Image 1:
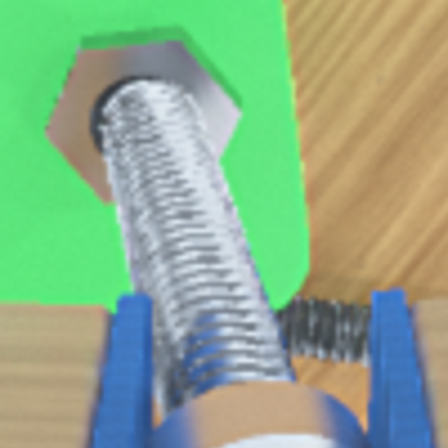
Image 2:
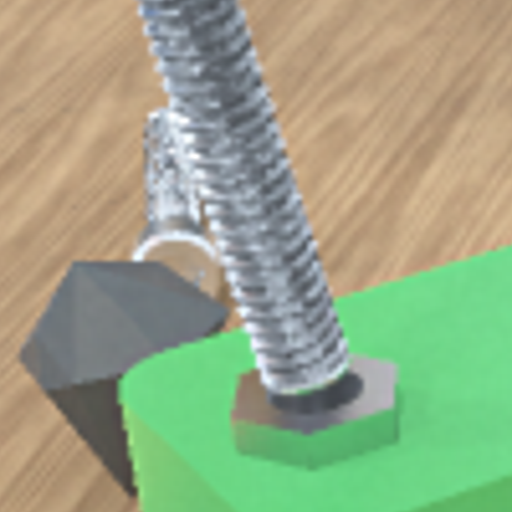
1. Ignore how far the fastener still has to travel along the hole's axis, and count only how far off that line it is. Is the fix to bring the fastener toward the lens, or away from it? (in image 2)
Away from the lens, 1.7 mm.
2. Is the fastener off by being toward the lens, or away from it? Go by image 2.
Toward the lens, 1.7 mm.
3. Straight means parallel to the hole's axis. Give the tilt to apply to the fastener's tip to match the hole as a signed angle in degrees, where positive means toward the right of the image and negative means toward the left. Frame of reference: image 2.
-9°
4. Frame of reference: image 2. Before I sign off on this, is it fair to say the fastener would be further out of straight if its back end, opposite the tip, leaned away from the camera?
No
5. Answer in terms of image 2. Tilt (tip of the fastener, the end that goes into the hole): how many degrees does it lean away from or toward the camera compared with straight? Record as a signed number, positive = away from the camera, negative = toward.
2°
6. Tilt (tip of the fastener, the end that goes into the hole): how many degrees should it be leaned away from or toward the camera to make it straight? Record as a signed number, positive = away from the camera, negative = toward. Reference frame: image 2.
-2°
